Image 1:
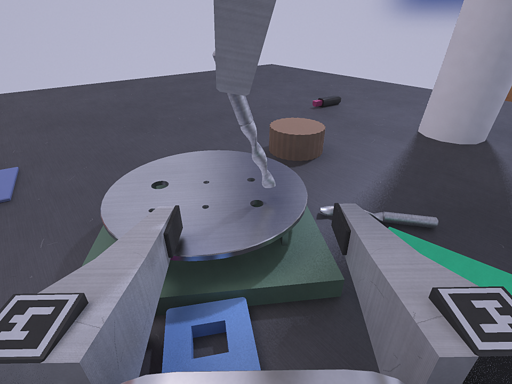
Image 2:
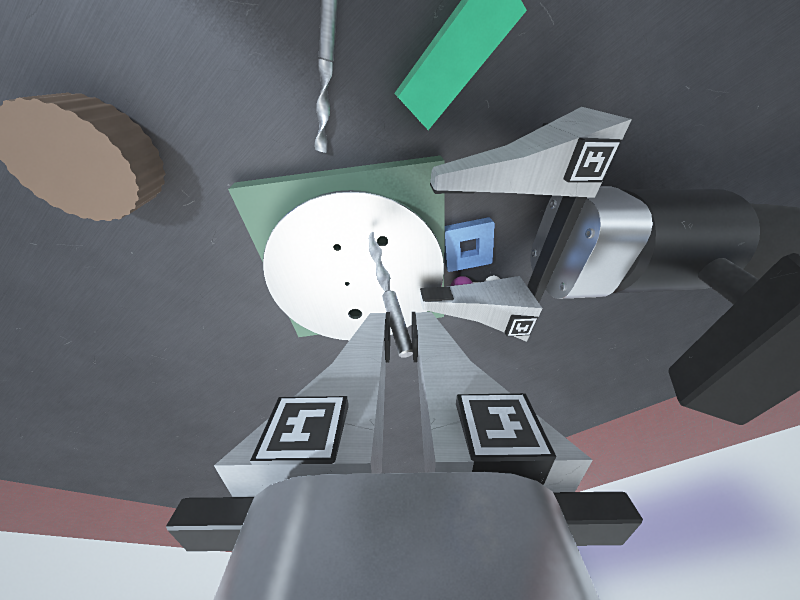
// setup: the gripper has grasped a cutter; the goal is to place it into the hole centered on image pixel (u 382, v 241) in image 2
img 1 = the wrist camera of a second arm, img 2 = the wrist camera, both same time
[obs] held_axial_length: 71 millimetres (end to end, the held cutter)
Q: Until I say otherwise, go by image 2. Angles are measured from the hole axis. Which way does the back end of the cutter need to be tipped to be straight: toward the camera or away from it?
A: The back end needs to be tipped toward the camera.
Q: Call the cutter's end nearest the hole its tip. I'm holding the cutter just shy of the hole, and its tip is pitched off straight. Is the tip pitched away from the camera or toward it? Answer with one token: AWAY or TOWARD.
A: TOWARD
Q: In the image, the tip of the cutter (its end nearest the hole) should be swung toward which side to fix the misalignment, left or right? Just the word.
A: right
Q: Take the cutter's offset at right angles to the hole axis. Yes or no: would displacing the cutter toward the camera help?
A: No
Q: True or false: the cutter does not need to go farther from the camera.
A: False
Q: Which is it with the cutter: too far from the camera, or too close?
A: Too close to the camera, 7 mm.
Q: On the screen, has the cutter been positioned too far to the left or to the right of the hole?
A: It has been positioned too far to the left.
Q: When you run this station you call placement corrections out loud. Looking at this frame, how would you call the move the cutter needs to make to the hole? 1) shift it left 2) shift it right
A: 2
